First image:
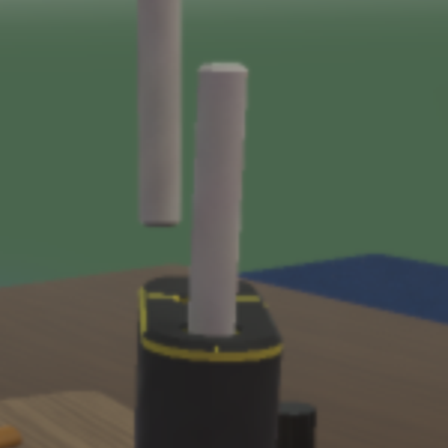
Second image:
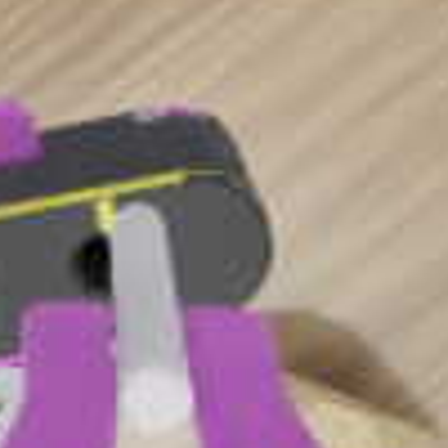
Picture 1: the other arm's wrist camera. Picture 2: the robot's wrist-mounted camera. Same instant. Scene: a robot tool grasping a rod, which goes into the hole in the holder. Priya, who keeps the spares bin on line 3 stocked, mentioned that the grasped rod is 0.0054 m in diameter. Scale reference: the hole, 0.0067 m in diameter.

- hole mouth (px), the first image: [202, 299]
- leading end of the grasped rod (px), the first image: [159, 224]
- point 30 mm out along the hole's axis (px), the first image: [213, 58]
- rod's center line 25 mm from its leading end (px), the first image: [159, 25]
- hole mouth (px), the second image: [106, 265]
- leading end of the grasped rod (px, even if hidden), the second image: [136, 228]
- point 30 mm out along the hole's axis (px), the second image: [117, 356]
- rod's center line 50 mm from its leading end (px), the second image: [152, 372]
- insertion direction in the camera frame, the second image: [0.08, -0.17, 0.98]
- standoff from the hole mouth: 8.8 mm
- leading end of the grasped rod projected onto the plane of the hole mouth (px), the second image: [132, 207]
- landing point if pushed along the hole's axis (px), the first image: [157, 291]
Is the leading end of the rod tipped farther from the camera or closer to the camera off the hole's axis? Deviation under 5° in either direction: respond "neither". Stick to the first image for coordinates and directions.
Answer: neither
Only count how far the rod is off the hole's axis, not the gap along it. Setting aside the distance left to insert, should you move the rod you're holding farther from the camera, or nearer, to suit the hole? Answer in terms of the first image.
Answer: Nearer
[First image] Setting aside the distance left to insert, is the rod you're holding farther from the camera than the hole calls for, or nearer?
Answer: Farther
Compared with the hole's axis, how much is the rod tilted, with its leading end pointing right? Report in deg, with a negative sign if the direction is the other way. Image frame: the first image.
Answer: 2
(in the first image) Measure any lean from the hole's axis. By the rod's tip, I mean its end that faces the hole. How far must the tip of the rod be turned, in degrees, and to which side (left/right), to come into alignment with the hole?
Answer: 2 degrees, left
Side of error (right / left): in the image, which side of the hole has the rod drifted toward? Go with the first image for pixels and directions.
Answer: Left
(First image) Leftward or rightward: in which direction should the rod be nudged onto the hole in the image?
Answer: Rightward
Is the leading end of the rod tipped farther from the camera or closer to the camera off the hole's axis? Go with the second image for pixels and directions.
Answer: farther
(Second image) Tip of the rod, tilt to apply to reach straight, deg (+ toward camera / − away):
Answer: 2°
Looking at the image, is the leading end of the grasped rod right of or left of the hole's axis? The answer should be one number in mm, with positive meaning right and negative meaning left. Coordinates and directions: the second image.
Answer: 3.7
